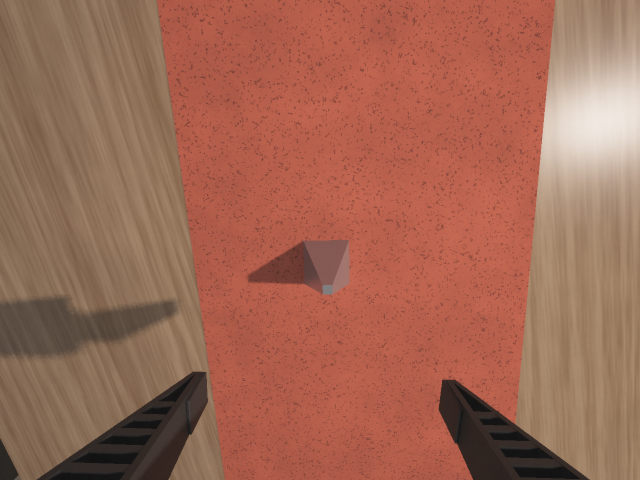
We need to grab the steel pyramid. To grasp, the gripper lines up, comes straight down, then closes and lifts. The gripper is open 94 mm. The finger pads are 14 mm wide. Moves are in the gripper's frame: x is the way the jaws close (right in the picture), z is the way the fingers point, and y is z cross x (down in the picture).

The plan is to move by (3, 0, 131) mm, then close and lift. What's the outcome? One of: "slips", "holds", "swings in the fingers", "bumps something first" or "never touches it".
holds

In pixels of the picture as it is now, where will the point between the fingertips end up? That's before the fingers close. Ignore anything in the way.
(327, 281)

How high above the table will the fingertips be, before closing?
57 mm

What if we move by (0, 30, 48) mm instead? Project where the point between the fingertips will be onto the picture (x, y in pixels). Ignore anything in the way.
(321, 379)

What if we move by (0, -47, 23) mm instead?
(326, 261)

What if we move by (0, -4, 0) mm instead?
(324, 382)

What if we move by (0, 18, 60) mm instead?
(322, 348)
